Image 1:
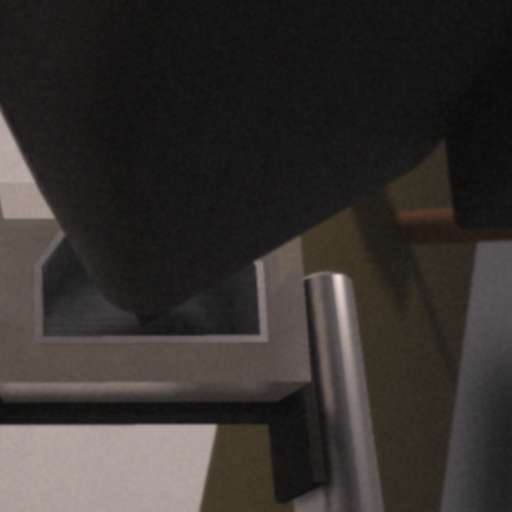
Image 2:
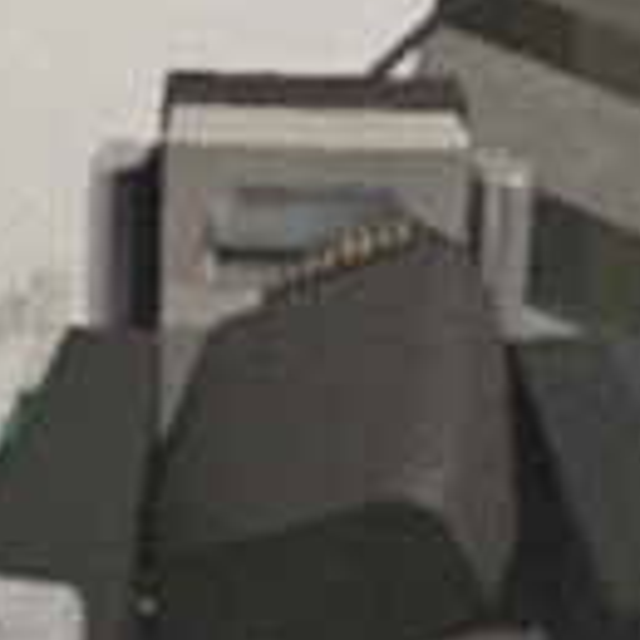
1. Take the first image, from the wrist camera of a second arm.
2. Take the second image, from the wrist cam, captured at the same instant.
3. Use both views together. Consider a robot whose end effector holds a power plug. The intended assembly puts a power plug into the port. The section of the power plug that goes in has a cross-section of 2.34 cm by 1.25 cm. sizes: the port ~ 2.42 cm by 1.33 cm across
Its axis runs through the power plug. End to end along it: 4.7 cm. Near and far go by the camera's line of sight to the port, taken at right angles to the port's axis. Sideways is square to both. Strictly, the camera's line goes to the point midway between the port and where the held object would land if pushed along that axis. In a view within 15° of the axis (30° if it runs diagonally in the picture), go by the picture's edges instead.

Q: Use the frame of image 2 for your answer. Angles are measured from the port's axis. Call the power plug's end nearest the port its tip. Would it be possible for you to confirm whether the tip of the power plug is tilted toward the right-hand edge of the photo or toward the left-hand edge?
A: It is tilted toward the right-hand edge.
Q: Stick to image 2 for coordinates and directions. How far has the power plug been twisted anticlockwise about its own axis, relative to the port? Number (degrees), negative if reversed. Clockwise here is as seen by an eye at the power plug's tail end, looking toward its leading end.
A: 29
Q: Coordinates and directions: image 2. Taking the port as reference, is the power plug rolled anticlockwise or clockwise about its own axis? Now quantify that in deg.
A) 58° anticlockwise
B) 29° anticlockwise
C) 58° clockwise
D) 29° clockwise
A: B
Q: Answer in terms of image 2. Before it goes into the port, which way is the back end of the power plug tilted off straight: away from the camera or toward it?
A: The back end is tilted 2° away from the camera.
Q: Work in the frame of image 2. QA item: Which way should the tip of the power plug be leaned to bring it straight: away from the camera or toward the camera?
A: The tip should be leaned 2° away from the camera.
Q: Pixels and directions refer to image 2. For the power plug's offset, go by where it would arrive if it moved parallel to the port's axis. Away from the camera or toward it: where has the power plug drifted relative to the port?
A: Toward it
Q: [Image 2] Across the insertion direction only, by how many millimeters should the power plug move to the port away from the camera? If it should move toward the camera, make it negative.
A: +1 mm
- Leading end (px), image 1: (219, 204)
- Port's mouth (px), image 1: (148, 278)
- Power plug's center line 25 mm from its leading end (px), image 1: (244, 45)
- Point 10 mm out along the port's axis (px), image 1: (159, 244)
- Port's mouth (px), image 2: (314, 241)
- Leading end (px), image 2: (366, 292)
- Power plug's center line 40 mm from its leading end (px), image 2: (323, 543)
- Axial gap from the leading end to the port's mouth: 16 mm
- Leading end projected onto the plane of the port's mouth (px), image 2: (356, 230)
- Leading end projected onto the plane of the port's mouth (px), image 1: (190, 266)
